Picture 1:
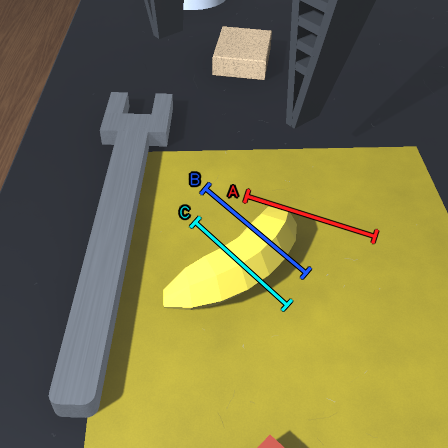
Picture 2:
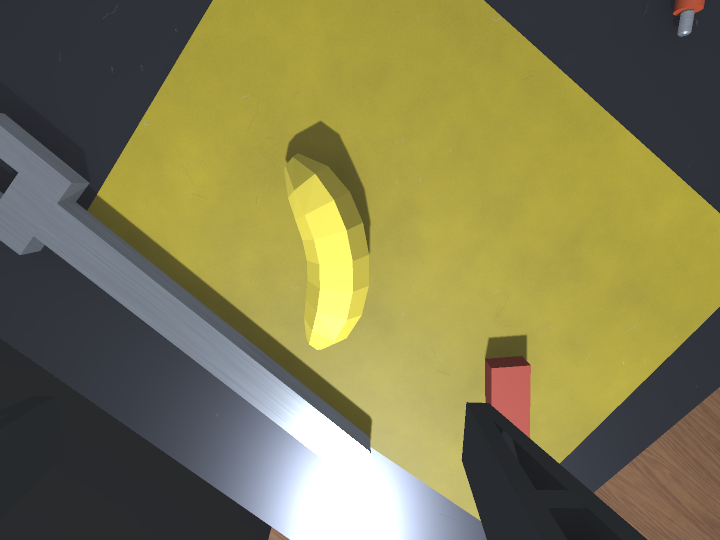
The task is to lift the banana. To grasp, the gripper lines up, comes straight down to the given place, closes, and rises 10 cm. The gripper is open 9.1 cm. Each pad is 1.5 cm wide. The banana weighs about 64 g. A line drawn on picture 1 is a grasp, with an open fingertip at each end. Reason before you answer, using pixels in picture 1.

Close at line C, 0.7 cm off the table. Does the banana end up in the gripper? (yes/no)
Open fingertips: [195, 222] and [287, 305]
Way in: clear.
The fingers overlap it by 2.3 cm from their tips.
Width at the pads: 3.5 cm
Once gripped, the pads press on it about 5° from head-on.
Weight: about 64 g
Center of mass: [243, 257], 0.4 cm horizontally from the middle of where it's gripped
The pads can hold that.
Answer: yes
